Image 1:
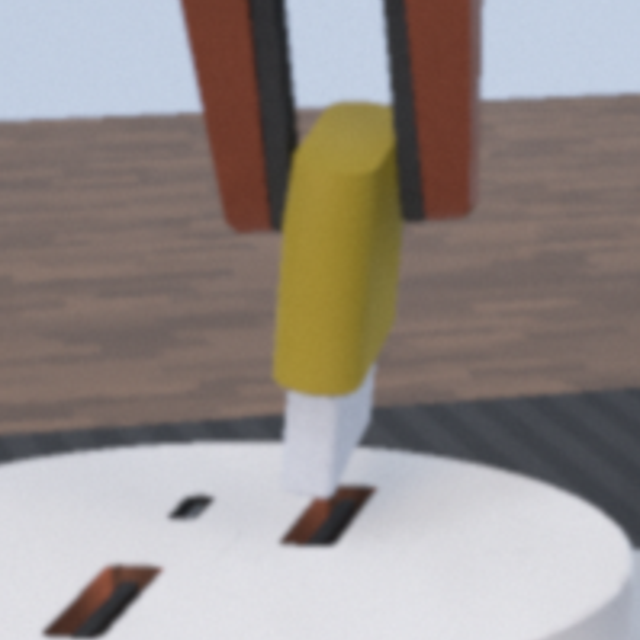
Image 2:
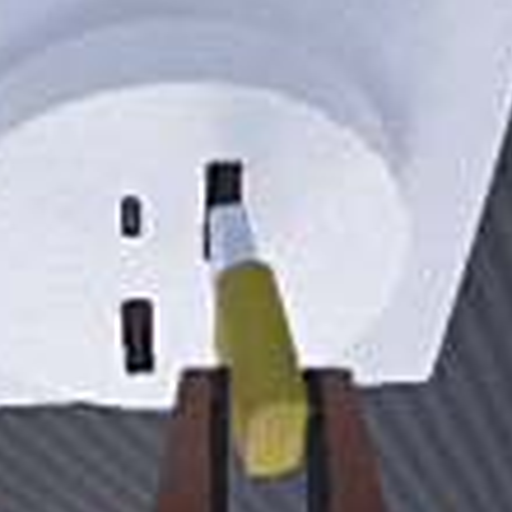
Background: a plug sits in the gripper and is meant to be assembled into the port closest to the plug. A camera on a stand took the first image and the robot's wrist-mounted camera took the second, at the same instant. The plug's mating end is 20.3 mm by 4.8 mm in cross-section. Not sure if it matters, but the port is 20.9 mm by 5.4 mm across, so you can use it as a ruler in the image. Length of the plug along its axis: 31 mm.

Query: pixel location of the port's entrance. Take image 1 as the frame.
(329, 514)
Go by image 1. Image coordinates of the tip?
(326, 453)
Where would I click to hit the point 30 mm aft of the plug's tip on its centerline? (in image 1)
(351, 148)
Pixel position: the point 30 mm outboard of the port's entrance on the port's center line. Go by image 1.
(324, 201)
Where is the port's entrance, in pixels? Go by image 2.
(222, 212)
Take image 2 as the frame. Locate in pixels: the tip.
(226, 248)
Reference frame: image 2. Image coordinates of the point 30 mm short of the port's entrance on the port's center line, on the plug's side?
(243, 377)
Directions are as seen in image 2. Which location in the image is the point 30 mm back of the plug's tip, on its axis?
(273, 433)
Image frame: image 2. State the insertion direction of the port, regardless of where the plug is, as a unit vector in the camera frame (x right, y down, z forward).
[-0.10, -0.83, 0.55]
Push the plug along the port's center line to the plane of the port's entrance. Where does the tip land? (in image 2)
(222, 217)
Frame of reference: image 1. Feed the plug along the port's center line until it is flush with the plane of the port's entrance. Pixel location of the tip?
(327, 517)
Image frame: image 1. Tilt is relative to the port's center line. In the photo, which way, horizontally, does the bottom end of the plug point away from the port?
Left
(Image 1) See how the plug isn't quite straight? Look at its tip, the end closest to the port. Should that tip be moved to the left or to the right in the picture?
Right
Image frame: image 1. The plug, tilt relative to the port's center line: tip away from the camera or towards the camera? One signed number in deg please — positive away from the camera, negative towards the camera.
8.3
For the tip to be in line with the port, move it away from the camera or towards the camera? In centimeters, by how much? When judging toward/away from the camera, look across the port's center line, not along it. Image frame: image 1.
Away, 0.1 cm
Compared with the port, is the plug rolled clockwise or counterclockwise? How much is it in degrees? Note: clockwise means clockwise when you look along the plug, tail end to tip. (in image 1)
Counterclockwise, 1.8°
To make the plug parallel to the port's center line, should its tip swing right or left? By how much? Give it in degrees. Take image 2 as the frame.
Right, 5.9°
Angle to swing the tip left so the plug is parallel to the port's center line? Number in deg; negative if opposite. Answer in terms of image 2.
-5.9
